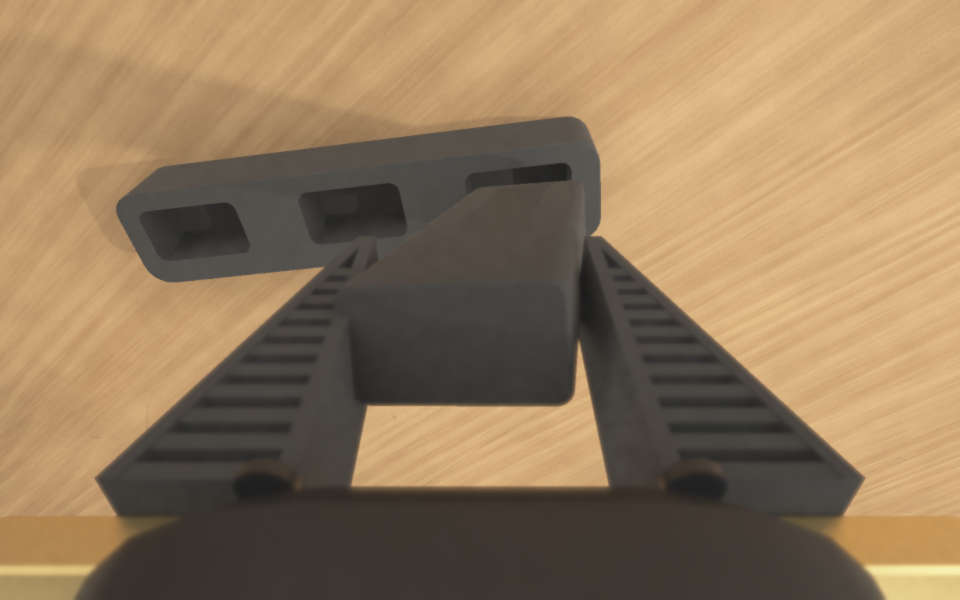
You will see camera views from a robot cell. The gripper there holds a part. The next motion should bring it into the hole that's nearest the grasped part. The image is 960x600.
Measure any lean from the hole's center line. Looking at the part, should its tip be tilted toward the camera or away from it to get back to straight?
toward
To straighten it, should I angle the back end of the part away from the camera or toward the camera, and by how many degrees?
Away from the camera, 17 degrees
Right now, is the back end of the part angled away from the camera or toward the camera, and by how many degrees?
Toward the camera, 17 degrees
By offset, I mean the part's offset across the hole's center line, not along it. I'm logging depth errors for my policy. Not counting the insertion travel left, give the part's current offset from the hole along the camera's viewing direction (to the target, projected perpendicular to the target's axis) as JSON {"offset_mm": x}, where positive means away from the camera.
{"offset_mm": -1.0}
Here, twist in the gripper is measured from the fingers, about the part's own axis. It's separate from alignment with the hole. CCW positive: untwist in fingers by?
-6°
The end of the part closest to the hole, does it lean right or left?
It leans right.
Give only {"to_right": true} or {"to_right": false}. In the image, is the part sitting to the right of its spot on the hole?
{"to_right": true}
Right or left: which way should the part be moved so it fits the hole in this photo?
left
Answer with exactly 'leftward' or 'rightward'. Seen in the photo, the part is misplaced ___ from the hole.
rightward
